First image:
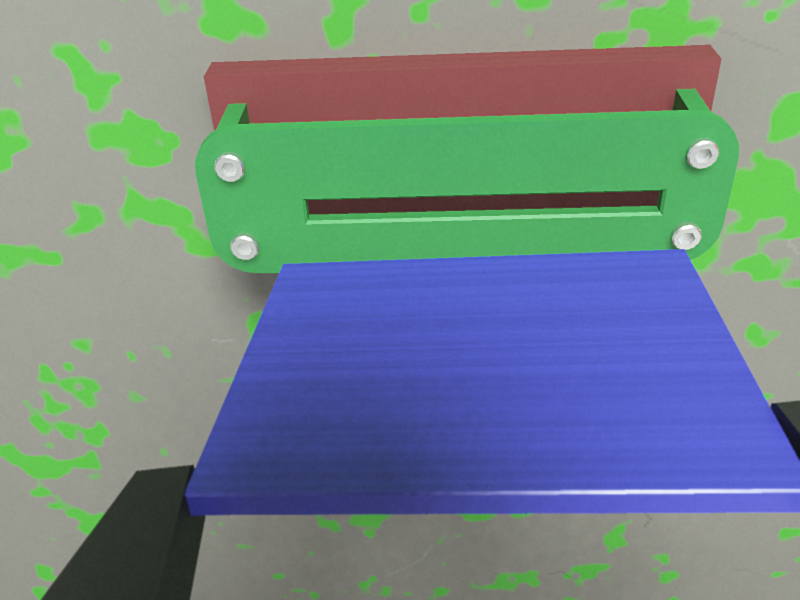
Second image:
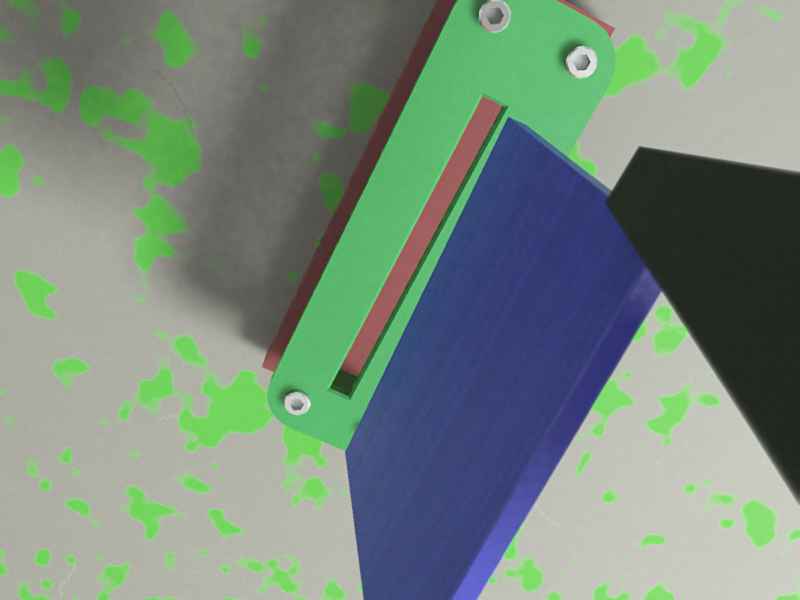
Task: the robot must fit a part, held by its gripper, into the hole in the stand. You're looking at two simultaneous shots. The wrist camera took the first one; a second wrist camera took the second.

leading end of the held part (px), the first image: (479, 264)
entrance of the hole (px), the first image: (482, 207)
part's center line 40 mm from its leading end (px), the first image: (486, 465)
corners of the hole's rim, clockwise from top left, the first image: (305, 201), (663, 192), (660, 213), (307, 222)
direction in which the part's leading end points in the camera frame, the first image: [0.07, -0.49, 0.87]
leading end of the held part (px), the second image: (428, 300)
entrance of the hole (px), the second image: (410, 258)
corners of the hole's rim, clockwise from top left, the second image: (482, 96), (504, 107), (348, 397), (329, 389)
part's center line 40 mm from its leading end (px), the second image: (500, 478)
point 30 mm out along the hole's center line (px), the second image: (413, 342)
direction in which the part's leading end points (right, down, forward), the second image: [-0.13, -0.41, 0.90]
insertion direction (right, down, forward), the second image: [0.01, -0.39, 0.92]
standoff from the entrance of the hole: 17.9 mm
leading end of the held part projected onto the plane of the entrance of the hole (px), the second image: (424, 255)
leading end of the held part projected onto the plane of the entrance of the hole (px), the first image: (472, 197)
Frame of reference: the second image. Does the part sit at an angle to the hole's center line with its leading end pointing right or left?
left
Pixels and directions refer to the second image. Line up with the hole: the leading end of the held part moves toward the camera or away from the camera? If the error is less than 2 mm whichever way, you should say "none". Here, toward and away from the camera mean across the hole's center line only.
none
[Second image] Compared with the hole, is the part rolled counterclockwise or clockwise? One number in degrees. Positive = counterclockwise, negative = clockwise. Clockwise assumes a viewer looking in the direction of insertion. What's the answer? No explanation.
2
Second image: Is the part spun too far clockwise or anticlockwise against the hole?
anticlockwise
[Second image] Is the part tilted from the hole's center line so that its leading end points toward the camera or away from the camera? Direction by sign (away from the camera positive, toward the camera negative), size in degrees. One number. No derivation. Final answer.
-2
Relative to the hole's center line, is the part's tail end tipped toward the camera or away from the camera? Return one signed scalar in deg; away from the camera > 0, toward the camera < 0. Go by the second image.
2
